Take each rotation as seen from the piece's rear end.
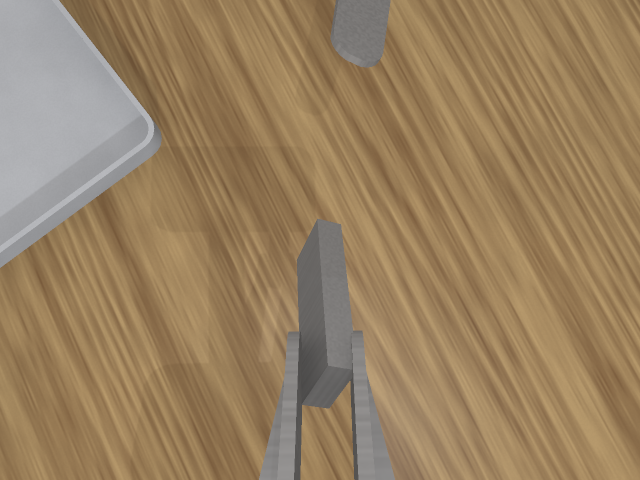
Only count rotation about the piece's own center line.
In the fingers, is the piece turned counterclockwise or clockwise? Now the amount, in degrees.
22° clockwise
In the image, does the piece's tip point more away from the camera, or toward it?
Away
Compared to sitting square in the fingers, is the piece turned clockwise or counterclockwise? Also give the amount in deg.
22° clockwise
